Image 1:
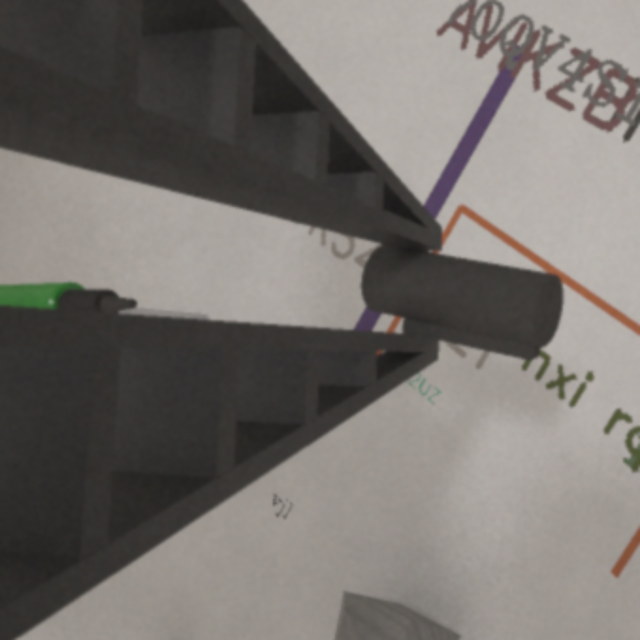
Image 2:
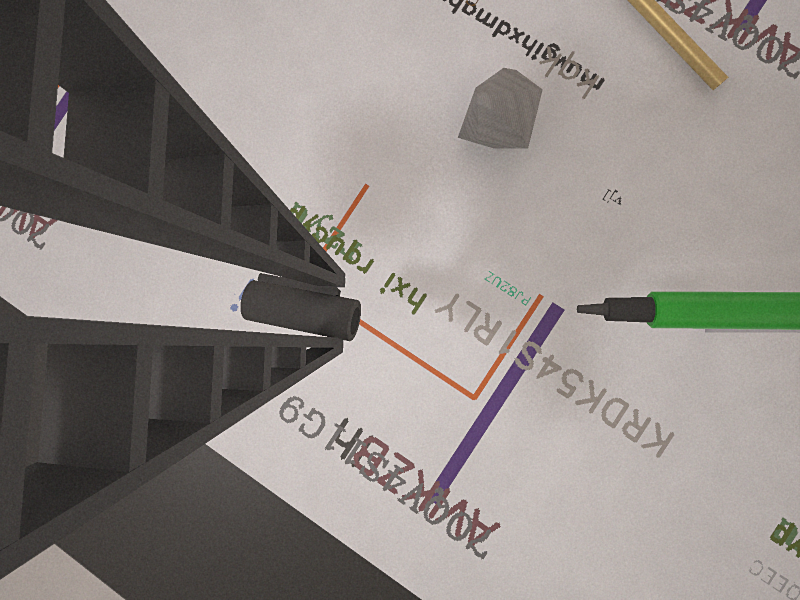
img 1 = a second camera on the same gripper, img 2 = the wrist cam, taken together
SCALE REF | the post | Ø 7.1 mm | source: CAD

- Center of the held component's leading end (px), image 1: (380, 278)
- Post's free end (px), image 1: (132, 303)
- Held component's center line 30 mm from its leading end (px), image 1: (534, 308)
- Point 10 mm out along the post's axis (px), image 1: (166, 303)
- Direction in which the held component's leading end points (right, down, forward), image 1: [-0.91, -0.16, 0.39]
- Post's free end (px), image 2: (577, 309)
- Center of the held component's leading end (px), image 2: (355, 320)
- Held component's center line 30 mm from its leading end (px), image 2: (258, 301)
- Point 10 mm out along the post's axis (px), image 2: (540, 308)
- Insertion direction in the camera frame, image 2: [1.00, 0.01, -0.08]
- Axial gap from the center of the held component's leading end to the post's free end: 62 mm
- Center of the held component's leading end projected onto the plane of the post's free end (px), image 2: (576, 323)
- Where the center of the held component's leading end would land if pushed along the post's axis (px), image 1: (140, 285)

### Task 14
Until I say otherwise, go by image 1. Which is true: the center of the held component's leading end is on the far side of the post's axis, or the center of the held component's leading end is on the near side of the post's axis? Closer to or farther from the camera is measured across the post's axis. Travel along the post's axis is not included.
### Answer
Far side

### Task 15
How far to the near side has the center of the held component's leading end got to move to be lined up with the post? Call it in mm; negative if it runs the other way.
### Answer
2

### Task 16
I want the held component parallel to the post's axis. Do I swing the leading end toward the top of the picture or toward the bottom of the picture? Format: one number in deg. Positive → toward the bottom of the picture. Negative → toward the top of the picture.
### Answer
11

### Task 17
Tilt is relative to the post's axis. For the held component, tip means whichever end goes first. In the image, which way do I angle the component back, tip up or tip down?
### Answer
Tip down

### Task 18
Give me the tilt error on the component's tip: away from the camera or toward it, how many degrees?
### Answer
Toward the camera, 4°

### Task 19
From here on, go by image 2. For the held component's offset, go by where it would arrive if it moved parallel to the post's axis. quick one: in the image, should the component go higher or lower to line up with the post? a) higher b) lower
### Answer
a
